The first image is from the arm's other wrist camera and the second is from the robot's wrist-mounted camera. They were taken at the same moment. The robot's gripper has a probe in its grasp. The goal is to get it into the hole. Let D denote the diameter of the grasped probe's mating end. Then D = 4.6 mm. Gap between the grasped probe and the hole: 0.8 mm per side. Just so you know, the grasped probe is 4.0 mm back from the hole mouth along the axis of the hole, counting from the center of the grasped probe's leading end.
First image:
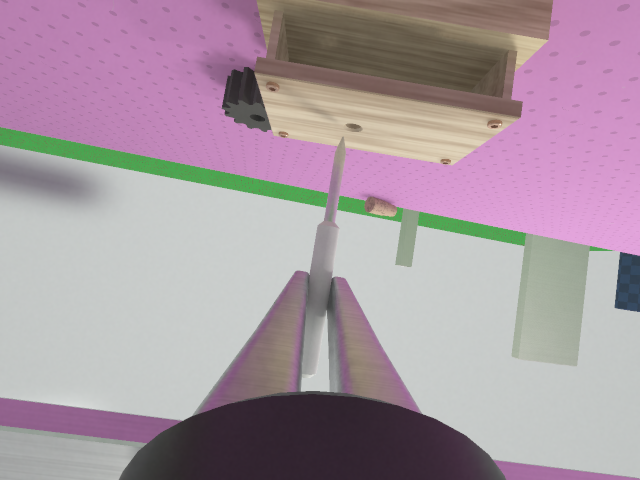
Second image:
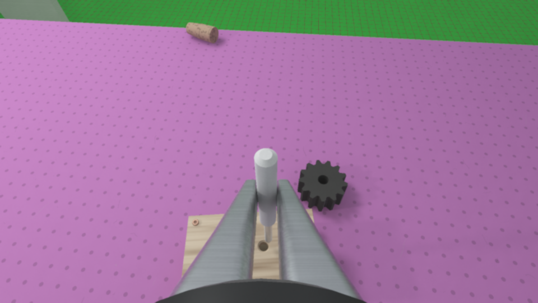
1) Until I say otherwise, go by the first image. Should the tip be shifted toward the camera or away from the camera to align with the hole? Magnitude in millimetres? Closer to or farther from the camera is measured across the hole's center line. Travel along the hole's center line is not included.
toward, 1 mm
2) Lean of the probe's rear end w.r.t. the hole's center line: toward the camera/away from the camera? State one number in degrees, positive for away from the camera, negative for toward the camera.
0
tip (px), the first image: (343, 136)
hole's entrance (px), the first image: (352, 127)
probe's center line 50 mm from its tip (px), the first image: (323, 258)
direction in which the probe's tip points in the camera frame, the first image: [0.16, -0.98, 0.07]
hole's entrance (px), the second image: (263, 246)
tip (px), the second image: (268, 242)
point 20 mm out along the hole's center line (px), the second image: (262, 234)
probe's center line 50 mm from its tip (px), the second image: (267, 208)
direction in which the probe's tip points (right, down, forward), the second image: [0.01, 0.60, 0.80]
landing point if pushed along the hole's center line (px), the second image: (268, 244)
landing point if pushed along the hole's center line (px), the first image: (344, 127)
